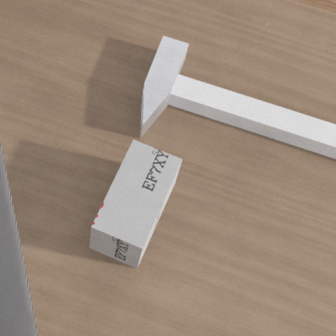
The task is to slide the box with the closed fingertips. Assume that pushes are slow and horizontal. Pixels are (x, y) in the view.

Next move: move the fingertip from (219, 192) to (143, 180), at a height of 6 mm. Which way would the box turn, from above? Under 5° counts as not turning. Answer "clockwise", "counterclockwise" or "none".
counterclockwise
